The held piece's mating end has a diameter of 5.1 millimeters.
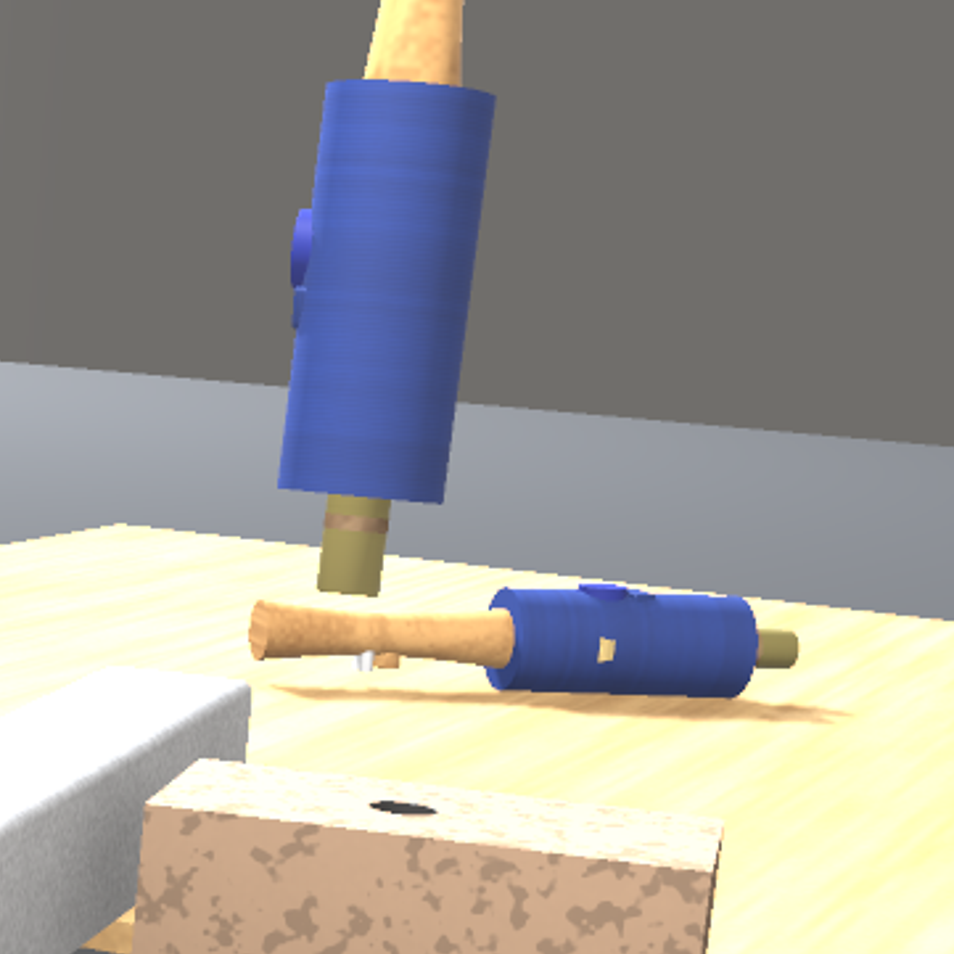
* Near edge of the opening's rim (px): (402, 814)
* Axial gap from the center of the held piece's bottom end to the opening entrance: 15.9 mm
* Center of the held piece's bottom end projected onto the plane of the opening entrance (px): (327, 786)
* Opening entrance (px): (403, 808)
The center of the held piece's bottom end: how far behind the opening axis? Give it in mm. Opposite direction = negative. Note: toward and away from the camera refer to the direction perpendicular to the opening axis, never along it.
6.2
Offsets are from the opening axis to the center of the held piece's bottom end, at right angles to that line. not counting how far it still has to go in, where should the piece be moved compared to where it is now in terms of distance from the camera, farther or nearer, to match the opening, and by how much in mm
nearer, 6.2 mm
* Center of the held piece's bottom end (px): (347, 593)
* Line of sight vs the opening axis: 79 deg
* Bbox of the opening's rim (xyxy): [369, 801, 437, 815]
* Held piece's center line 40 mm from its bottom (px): (411, 84)
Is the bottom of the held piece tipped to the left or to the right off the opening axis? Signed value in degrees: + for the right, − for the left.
-1
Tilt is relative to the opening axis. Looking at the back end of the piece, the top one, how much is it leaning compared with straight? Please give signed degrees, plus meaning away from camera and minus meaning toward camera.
+5°
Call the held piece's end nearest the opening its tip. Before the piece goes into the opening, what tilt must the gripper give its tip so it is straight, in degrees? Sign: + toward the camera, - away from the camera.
-5°
